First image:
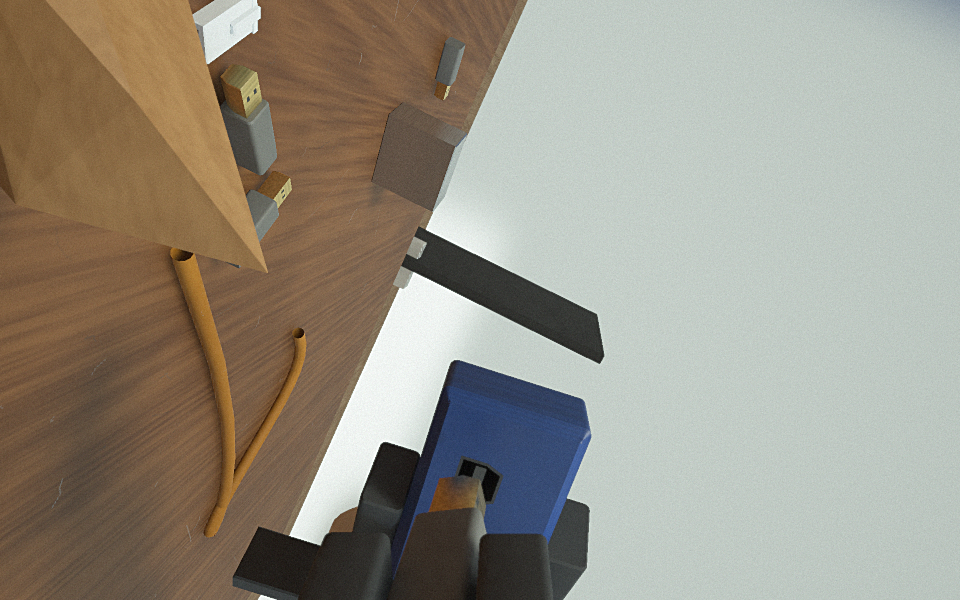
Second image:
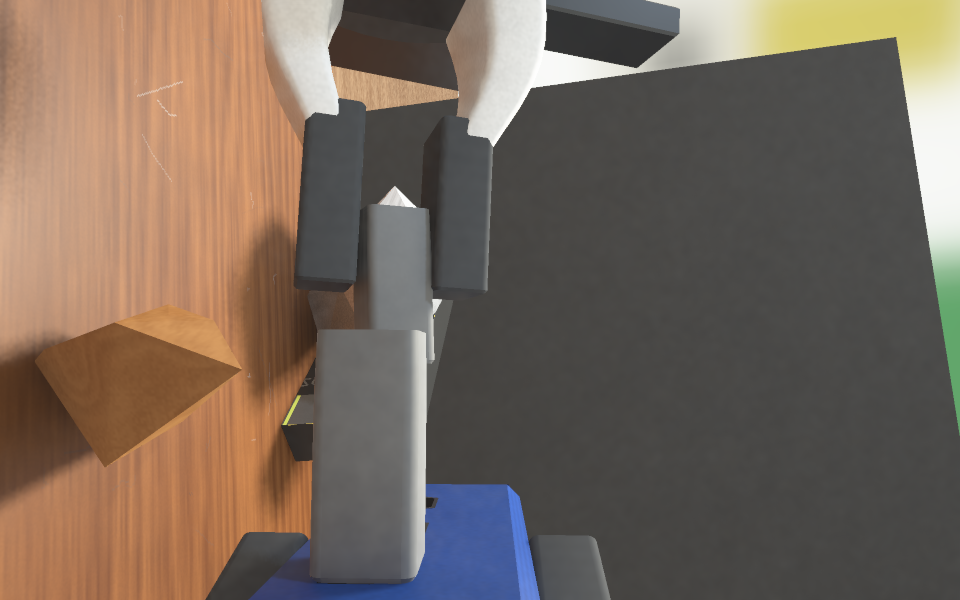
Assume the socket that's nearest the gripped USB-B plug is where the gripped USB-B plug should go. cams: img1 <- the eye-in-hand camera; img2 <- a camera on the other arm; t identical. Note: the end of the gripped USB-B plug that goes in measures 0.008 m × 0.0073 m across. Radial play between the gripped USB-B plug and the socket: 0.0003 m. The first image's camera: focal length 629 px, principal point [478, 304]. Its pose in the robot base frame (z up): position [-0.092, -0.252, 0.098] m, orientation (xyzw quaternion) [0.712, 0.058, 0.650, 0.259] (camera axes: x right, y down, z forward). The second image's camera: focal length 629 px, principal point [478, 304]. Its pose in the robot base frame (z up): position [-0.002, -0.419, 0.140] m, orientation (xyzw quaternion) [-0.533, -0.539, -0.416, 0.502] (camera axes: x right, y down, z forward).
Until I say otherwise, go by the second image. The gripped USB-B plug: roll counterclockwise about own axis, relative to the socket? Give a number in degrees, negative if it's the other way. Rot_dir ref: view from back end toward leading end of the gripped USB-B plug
29
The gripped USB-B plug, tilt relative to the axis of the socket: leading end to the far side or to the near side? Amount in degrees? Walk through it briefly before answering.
If it were straight, the gripped USB-B plug would be seen about 83° from end-on
It's seen about 83° from end-on
Its back end leans 83 - 83 = 0°
=> 0 deg
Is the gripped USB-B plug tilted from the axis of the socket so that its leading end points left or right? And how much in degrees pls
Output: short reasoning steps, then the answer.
Leading end at [395, 436]
30 mm back along its center line: [391, 259]
If it were straight, that would be at [398, 259]
The difference has a component of 6.8 px left
At about 5.89 px/mm, that's 6.8 / 5.89 = 1.2 mm
Its back end leans asin(1.2 / 30) = 2° that way, so its leading end points right
=> 2 deg right
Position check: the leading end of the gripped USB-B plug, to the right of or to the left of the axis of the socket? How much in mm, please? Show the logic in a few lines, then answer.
Leading end at [395, 436], socket at [408, 502]
Gap along the axis ≈ 10.0 mm
Pushed straight in, it lands at [395, 498]
Its miss has a component of 13.2 px left
Scale that way ≈ 6.18 px/mm
Offset = 13.2 / 6.18 = 2.1 mm
=> 2.1 mm left
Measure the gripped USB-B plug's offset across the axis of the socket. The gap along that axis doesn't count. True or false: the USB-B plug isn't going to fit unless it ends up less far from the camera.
True
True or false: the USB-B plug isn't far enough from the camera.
False
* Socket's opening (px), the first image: [476, 483]
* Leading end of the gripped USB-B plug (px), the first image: [463, 494]
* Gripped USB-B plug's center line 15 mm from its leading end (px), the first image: [450, 547]
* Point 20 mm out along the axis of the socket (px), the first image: [466, 549]
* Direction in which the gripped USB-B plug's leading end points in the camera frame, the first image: [0.11, -0.27, 0.95]
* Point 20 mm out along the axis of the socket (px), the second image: [409, 377]
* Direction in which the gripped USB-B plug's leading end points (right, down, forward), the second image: [0.04, 1.00, -0.09]
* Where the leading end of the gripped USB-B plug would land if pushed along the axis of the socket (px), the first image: [468, 465]
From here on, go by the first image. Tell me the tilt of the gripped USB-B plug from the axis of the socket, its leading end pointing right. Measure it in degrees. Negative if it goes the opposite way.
2
